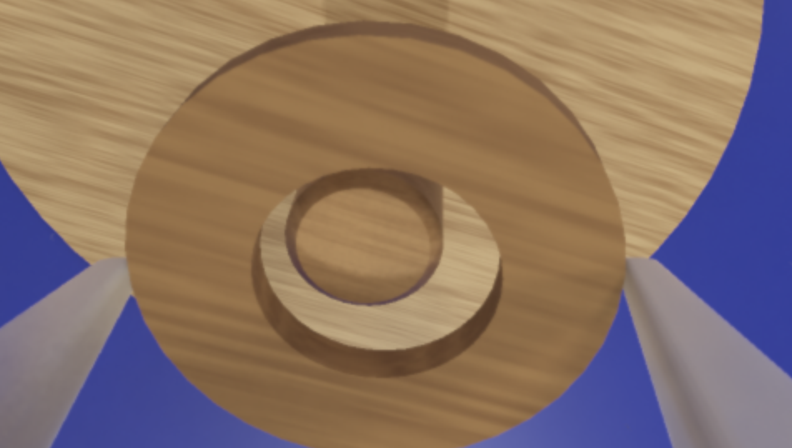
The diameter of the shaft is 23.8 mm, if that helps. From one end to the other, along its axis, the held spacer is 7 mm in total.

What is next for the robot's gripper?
It's lined up and straight, so push it straight on.
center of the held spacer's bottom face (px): (380, 256)
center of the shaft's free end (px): (363, 248)
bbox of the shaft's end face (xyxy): [296, 188, 429, 302]
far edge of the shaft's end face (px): (355, 302)
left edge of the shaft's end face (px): (296, 238)
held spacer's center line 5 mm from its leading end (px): (378, 275)
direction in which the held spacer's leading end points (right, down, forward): [0.00, -0.52, 0.85]
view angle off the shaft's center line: 32°
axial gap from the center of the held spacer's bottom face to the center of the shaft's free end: 1 mm
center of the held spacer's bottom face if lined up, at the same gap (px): (362, 252)
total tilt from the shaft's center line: 0°
